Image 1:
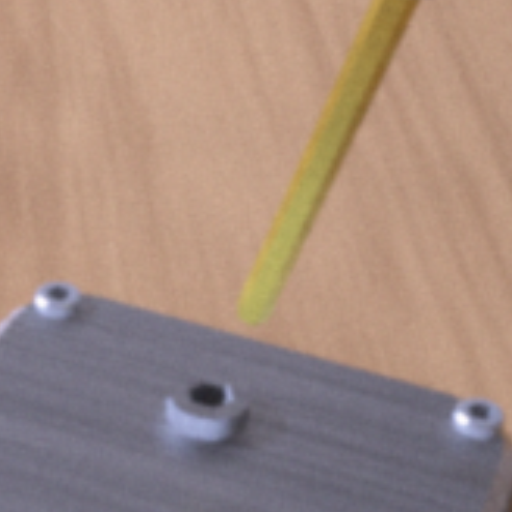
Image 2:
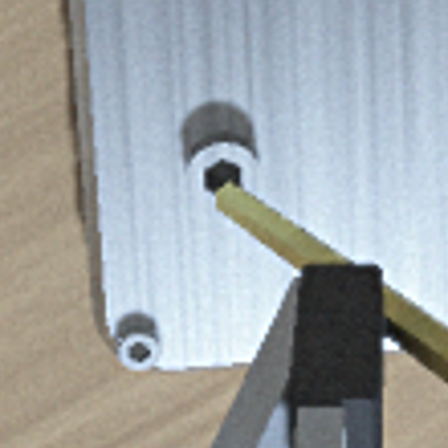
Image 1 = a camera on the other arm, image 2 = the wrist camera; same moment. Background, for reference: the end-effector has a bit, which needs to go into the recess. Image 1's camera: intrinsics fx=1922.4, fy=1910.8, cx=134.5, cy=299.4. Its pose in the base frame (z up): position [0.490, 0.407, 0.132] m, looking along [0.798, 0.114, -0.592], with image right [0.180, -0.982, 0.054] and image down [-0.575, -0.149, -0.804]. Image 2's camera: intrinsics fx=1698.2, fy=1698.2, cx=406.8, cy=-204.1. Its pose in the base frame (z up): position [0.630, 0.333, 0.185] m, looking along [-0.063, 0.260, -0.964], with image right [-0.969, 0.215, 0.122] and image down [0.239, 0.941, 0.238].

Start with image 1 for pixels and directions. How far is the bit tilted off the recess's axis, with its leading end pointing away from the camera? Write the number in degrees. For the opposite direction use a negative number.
18
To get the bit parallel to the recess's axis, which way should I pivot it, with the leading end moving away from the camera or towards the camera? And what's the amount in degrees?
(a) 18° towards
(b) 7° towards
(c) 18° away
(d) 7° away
a
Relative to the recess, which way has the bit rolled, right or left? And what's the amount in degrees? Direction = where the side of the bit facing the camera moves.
Can't tell exactly from this view: somewhere between 22° left and 8° right. I'd look again from closer, or from another side.
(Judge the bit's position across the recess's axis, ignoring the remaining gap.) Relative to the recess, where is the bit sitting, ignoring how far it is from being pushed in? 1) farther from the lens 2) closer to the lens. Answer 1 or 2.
2
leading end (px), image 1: [251, 312]
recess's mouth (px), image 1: [209, 393]
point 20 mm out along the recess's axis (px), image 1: [225, 238]
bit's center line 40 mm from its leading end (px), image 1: [370, 54]
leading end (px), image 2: [229, 198]
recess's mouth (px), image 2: [223, 178]
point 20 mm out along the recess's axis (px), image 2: [226, 265]
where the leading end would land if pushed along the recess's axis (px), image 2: [227, 148]
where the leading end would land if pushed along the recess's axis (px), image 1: [241, 406]
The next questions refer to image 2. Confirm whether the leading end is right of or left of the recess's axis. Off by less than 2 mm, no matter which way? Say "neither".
neither
